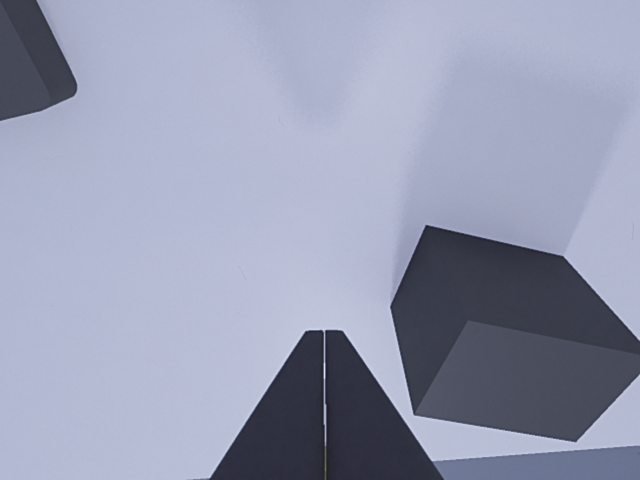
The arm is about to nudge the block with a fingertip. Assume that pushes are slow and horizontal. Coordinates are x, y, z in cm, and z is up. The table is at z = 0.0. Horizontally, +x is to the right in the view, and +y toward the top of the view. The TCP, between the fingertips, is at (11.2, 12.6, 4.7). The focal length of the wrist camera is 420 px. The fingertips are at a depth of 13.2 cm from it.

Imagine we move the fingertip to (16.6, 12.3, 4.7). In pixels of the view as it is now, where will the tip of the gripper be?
(494, 340)

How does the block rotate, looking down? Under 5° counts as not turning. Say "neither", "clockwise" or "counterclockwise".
clockwise
